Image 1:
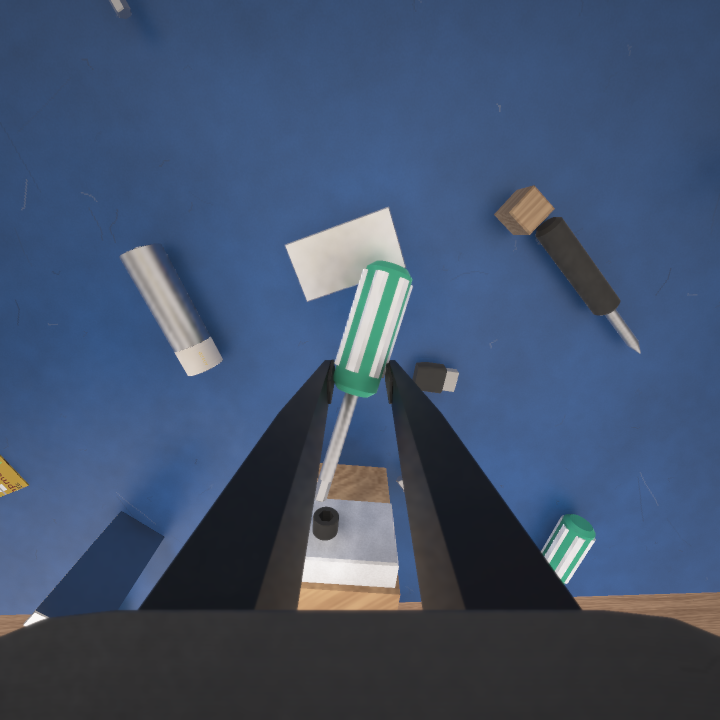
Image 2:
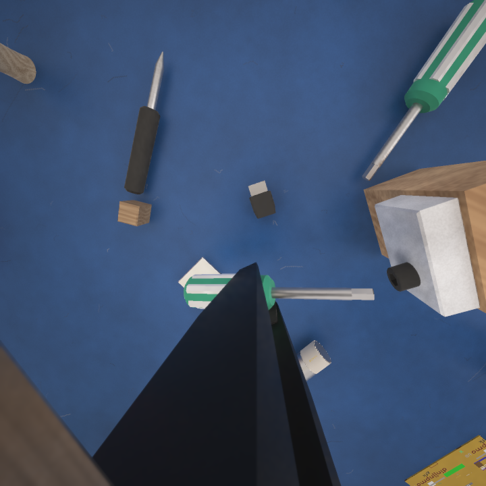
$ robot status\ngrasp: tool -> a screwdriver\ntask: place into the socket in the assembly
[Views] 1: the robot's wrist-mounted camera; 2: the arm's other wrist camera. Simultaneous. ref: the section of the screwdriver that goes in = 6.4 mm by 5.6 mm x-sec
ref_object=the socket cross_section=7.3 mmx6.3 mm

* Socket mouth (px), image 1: [326, 515]
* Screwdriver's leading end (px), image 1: [319, 498]
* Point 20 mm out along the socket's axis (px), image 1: [328, 482]
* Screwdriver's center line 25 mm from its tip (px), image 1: [335, 448]
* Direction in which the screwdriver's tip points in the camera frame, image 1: [-0.30, 0.95, 0.07]
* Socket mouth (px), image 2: [393, 279]
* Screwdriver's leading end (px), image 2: [373, 294]
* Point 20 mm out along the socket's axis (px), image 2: [352, 291]
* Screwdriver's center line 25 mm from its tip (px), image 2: [321, 293]
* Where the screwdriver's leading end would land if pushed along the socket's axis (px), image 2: [396, 287]
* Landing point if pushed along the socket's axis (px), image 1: [318, 517]

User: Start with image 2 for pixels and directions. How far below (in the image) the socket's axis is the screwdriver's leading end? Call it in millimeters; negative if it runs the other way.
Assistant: 3.9

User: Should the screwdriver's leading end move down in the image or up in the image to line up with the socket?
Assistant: Up

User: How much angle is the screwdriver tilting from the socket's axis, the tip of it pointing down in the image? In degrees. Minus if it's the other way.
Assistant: 18

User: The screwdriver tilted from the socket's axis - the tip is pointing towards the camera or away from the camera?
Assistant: Towards

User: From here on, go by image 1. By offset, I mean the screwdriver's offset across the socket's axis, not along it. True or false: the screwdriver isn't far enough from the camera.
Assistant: True

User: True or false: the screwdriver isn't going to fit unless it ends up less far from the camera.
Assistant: False
